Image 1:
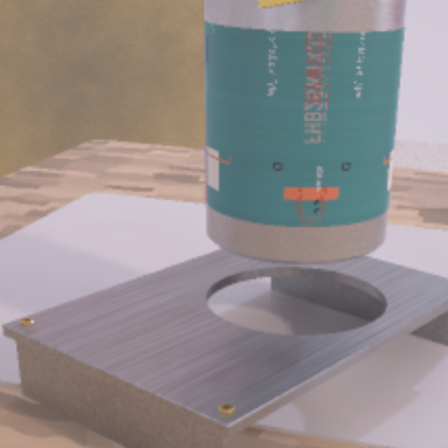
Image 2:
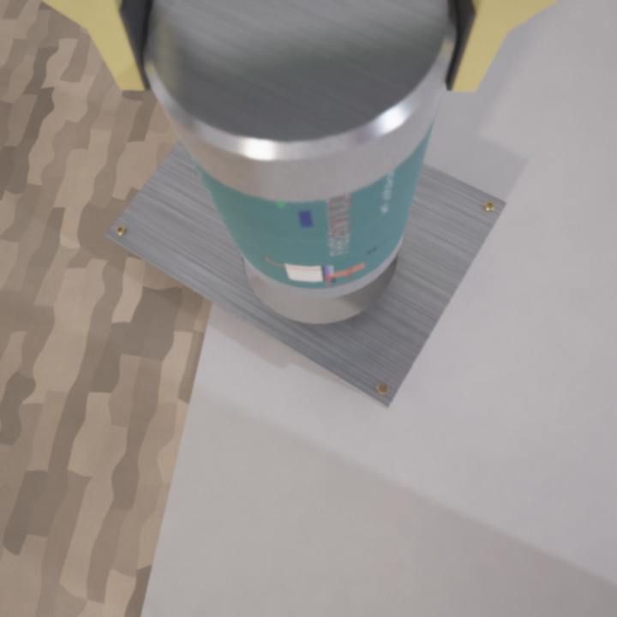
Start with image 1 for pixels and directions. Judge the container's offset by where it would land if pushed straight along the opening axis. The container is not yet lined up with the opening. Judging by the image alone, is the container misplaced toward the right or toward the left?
Toward the left
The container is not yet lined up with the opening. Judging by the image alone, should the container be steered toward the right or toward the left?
Toward the right
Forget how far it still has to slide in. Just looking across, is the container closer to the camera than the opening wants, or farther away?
farther away
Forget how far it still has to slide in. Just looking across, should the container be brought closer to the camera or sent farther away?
closer
